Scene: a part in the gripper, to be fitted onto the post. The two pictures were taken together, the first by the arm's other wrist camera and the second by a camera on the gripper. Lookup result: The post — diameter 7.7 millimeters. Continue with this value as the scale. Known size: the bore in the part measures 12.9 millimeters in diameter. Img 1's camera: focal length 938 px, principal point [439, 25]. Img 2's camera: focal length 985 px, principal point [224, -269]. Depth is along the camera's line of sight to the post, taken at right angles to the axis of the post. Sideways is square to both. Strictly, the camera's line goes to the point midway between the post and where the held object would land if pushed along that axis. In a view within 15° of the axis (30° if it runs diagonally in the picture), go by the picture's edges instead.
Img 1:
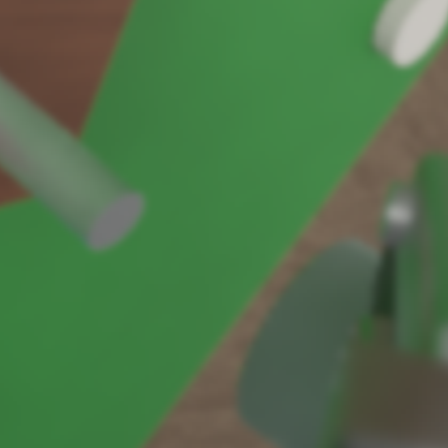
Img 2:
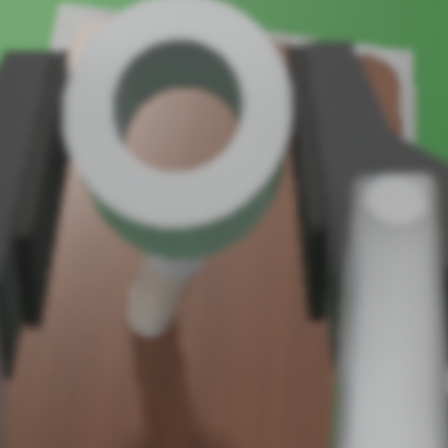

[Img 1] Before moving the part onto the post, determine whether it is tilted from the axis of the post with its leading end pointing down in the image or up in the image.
down

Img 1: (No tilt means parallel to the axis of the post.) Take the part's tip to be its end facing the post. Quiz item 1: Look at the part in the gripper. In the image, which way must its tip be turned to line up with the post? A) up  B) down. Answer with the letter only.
A

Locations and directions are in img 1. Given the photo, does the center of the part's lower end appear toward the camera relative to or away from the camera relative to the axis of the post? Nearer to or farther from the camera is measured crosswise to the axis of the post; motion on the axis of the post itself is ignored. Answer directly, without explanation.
away

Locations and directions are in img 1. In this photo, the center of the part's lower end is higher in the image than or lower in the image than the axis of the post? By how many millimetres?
higher, 4.4 mm

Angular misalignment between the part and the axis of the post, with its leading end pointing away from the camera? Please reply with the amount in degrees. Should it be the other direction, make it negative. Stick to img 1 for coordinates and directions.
6

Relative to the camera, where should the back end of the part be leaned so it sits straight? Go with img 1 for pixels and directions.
Away from the camera
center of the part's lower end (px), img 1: [304, 329]
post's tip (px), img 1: [116, 221]
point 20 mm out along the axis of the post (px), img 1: [241, 331]
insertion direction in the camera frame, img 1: [-0.79, -0.51, 0.35]
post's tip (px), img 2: [177, 244]
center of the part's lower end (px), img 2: [184, 148]
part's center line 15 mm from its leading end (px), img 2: [177, 102]
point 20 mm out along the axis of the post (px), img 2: [194, 205]
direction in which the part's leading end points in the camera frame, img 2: [0.01, 0.62, 0.78]
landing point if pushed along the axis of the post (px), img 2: [165, 204]
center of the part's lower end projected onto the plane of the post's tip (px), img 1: [150, 197]

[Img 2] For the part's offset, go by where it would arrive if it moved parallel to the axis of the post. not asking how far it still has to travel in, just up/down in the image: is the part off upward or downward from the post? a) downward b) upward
b

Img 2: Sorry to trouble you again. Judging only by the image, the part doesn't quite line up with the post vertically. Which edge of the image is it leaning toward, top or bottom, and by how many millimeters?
Top, 4.6 mm
